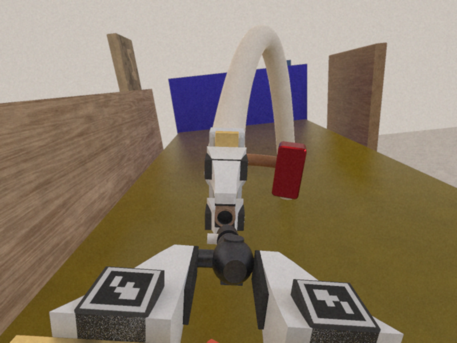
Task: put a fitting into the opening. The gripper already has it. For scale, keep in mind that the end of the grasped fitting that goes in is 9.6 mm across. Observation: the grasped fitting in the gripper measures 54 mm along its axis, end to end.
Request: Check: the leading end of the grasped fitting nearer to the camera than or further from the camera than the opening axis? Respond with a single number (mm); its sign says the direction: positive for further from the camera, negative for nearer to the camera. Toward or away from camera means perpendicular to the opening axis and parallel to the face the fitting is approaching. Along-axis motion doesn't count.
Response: -3

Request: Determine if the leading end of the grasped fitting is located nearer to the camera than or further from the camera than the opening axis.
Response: nearer

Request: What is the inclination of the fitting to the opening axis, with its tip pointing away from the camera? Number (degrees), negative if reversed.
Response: +14

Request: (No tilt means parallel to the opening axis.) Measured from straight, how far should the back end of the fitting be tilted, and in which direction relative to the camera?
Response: 14°, away from the camera

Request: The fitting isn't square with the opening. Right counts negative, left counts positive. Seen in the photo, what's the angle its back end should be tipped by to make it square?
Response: 3°
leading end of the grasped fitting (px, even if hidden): (226, 232)
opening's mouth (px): (225, 217)
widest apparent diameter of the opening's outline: 15 px
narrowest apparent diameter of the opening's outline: 13 px
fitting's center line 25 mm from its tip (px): (229, 246)
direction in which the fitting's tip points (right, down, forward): [-0.07, -0.04, 1.00]
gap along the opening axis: 24 mm
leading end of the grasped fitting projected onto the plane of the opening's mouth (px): (226, 214)
